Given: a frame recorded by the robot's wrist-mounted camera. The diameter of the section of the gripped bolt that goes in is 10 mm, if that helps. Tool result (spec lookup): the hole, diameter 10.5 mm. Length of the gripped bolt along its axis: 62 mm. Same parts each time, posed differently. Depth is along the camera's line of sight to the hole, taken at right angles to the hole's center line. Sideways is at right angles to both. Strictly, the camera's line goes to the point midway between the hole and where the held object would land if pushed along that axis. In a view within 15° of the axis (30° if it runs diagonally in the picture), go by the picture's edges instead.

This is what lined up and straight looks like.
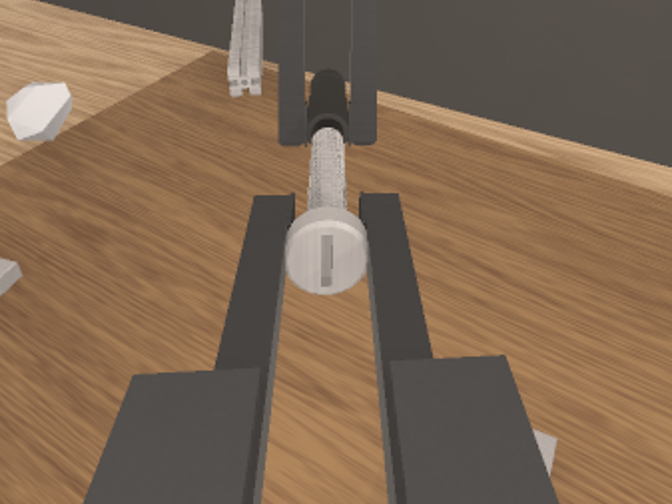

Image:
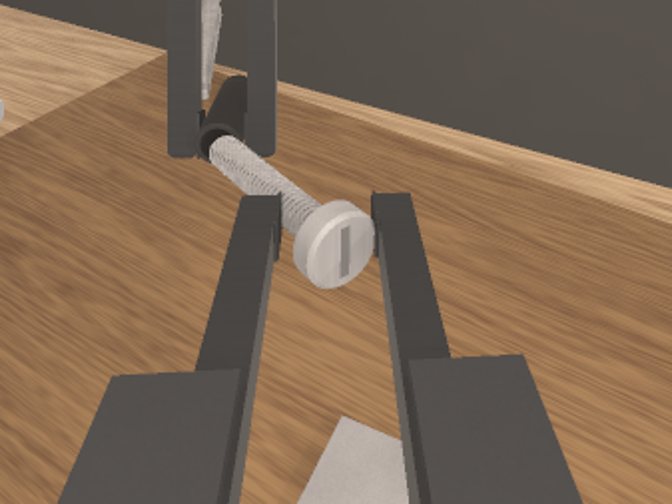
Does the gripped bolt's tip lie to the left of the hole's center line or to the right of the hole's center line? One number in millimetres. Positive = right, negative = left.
2

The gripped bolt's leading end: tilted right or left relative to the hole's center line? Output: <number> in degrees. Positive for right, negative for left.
-31.6
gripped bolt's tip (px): (224, 150)
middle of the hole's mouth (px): (217, 144)
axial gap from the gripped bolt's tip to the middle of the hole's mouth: 4 mm

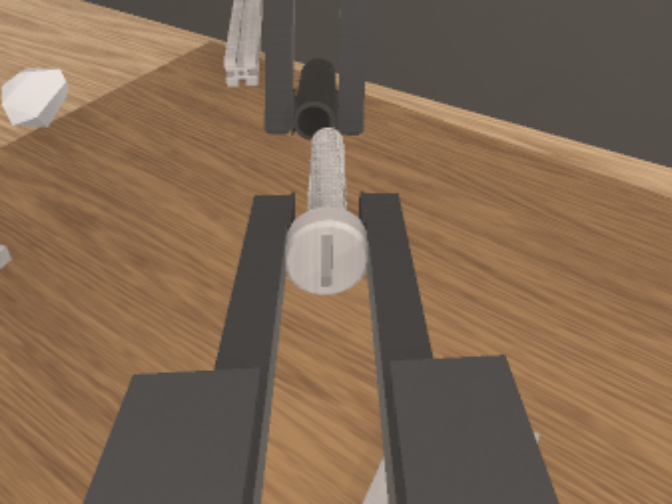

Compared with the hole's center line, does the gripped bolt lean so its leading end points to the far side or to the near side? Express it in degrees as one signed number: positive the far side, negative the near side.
0.4

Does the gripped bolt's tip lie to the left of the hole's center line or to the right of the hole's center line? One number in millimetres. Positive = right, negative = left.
5

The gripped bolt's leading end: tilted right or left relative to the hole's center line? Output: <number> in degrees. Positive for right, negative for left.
-0.8
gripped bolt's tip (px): (327, 141)
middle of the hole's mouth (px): (313, 121)
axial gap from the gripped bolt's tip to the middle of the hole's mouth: 6 mm

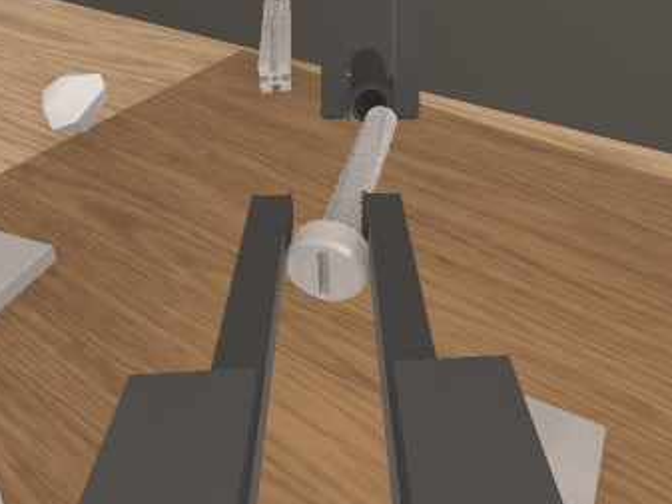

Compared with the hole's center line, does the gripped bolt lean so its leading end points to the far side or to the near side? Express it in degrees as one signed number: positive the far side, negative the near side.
-11.8

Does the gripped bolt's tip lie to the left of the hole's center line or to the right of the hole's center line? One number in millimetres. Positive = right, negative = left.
3

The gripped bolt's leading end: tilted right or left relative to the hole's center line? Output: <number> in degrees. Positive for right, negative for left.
16.4
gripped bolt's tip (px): (382, 118)
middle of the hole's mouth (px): (371, 104)
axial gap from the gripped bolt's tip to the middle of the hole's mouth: 7 mm

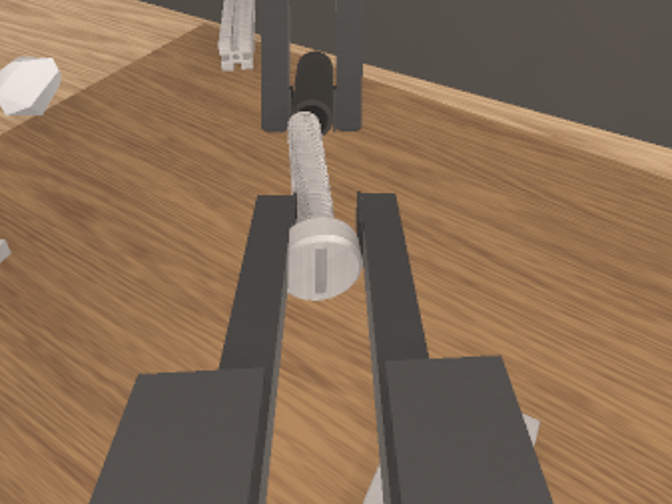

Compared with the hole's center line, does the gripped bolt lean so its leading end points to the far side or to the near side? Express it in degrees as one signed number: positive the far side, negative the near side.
-4.7

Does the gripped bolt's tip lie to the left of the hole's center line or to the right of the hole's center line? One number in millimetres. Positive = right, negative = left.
-2

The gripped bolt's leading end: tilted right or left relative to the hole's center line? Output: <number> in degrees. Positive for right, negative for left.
-6.0
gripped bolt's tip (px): (303, 124)
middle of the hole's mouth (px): (311, 120)
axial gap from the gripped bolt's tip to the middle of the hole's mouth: 5 mm

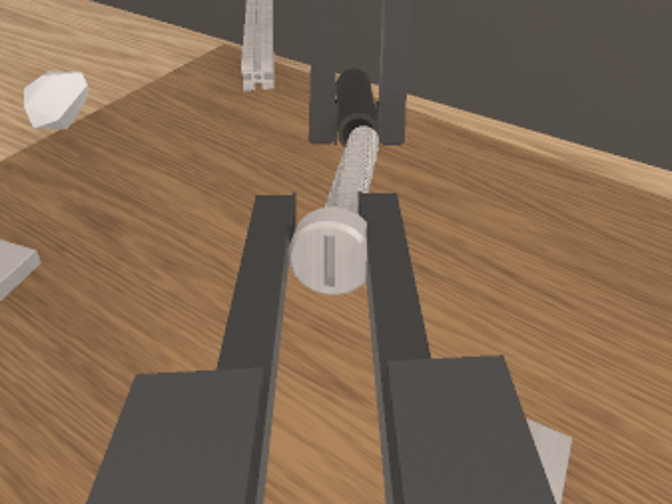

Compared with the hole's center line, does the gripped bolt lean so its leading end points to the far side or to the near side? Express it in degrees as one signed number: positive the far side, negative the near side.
1.0

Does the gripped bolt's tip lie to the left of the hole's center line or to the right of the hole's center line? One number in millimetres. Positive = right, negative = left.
2

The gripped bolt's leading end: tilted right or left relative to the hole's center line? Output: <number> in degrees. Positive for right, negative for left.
9.9
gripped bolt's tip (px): (364, 139)
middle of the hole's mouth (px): (358, 133)
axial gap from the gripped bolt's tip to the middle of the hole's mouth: 9 mm

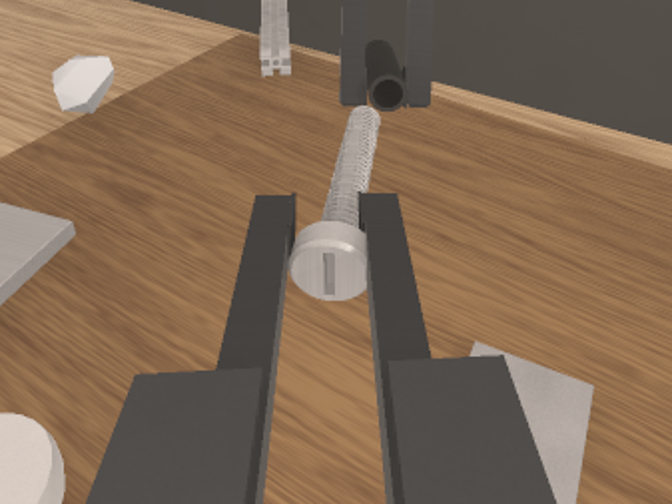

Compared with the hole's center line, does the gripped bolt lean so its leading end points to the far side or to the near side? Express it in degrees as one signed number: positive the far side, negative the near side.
-9.3

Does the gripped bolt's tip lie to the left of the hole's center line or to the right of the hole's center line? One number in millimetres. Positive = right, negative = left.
-9

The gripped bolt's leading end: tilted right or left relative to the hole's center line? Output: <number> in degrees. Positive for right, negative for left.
12.2
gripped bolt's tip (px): (364, 118)
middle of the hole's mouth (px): (388, 93)
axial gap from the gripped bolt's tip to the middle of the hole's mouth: 22 mm

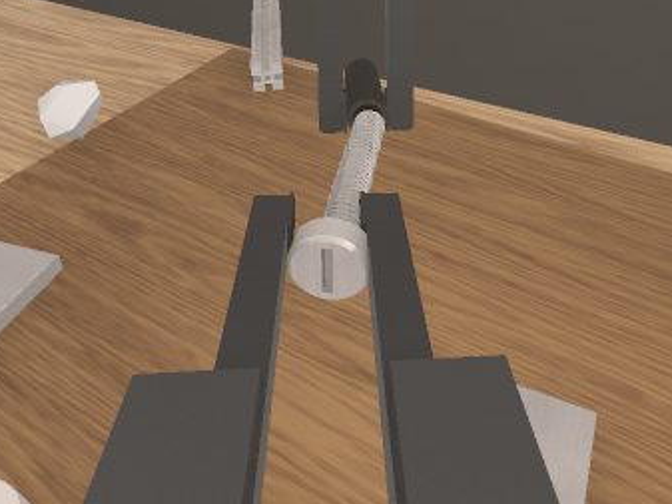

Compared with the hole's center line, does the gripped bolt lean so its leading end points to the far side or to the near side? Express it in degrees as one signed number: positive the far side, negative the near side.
-7.2

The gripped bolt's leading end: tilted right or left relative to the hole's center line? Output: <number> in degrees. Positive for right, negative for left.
13.3
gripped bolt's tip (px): (369, 123)
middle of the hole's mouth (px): (367, 119)
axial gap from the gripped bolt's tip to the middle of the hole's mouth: 12 mm
